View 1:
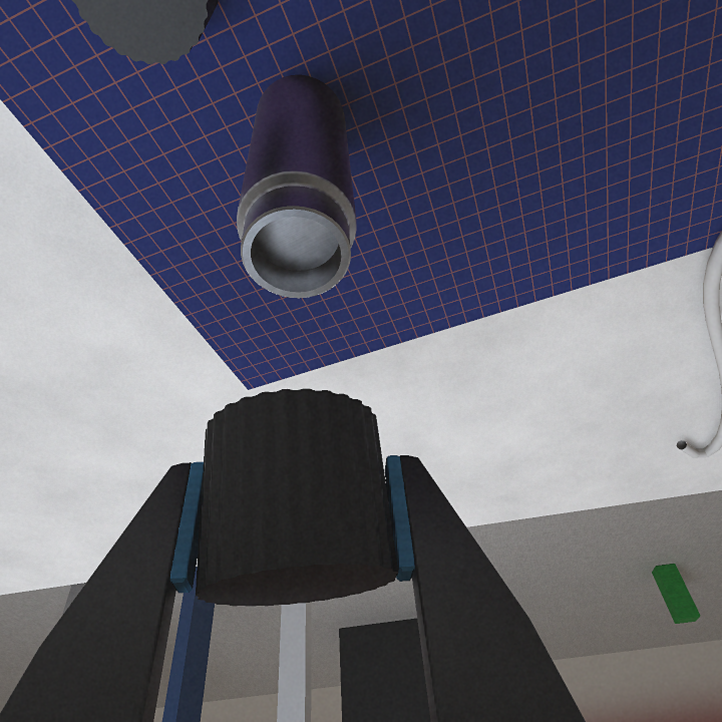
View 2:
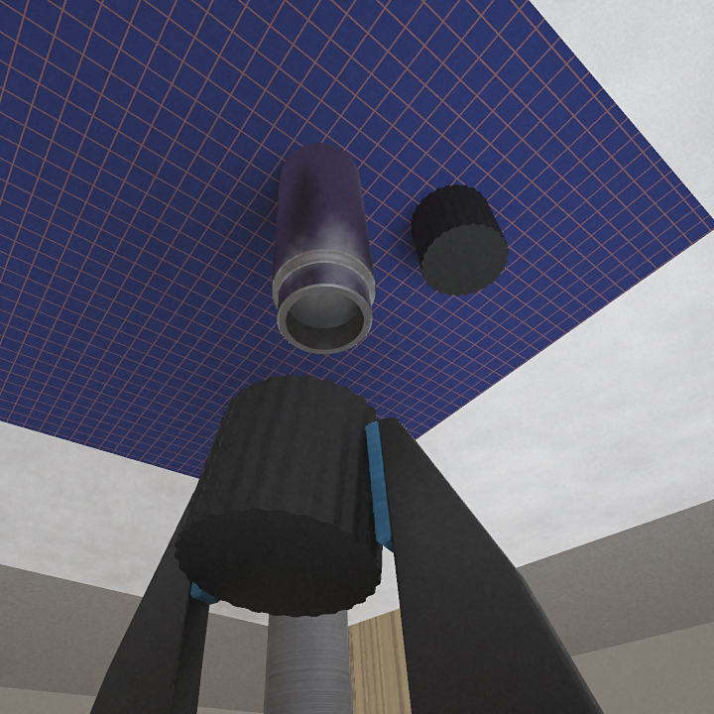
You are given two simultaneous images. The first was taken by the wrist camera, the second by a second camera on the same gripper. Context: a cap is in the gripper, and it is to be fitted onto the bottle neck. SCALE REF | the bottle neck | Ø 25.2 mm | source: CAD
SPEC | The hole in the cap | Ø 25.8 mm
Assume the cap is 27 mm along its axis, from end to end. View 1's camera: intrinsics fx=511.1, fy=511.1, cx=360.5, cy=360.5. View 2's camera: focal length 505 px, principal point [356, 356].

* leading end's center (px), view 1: [293, 431]
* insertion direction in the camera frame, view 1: [-0.07, -0.72, 0.69]
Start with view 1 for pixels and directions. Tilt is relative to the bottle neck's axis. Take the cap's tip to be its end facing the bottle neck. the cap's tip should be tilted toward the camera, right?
no
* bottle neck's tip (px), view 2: [325, 322]
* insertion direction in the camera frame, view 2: [-0.07, -0.72, 0.69]
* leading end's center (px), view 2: [304, 435]
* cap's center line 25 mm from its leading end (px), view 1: [299, 572]
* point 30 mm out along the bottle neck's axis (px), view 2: [328, 413]
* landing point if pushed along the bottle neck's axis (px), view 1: [297, 290]
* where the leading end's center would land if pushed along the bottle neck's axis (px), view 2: [305, 297]
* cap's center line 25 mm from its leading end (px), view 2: [280, 555]
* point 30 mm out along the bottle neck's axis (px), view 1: [293, 349]
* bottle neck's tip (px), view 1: [296, 256]
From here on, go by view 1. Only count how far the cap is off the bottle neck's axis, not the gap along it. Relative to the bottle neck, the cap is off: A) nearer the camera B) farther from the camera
B
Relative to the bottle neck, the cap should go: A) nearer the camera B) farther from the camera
A
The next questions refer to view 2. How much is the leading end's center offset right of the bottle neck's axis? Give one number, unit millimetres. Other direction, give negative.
-5.0
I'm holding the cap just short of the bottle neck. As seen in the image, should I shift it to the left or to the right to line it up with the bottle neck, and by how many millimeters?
To the right, 5.0 mm
